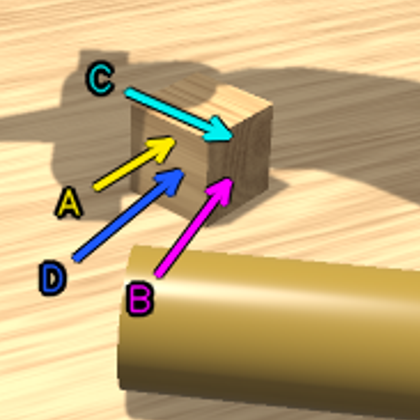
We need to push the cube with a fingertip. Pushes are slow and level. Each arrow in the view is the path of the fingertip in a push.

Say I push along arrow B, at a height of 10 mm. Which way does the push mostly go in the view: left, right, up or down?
up

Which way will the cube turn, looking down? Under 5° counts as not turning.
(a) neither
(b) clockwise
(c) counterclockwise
c
